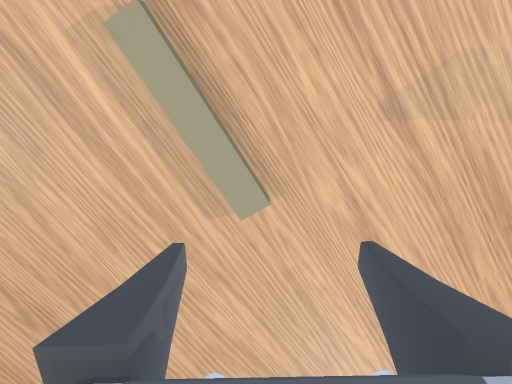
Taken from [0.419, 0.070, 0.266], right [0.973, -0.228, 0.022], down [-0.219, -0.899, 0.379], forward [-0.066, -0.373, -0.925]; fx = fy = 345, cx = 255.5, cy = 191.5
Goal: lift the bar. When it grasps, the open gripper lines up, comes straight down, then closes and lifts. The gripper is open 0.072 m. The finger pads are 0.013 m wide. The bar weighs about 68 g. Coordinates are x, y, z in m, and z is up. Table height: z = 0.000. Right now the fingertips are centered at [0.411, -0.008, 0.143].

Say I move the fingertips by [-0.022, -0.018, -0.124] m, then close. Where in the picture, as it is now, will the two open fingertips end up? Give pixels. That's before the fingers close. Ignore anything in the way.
[192, 192] and [286, 192]

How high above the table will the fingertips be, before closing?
0.019 m

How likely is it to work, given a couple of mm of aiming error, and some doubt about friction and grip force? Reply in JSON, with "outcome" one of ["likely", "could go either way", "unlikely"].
{"outcome": "unlikely"}

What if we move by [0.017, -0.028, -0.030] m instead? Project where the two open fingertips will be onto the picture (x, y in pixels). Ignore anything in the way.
[243, 263] and [380, 261]

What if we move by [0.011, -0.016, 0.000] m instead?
[221, 280] and [387, 278]
